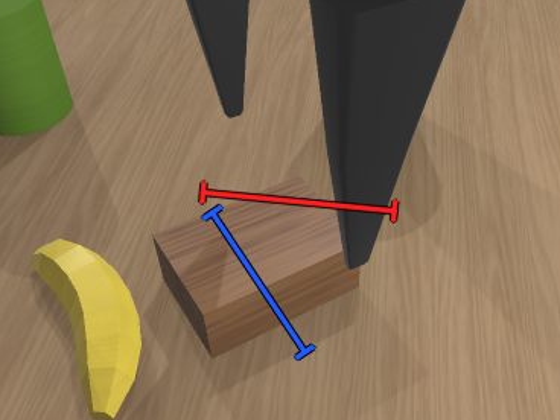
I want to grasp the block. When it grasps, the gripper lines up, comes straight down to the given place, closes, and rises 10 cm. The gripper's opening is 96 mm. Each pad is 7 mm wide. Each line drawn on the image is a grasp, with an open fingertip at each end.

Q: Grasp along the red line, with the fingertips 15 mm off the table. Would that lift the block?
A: No
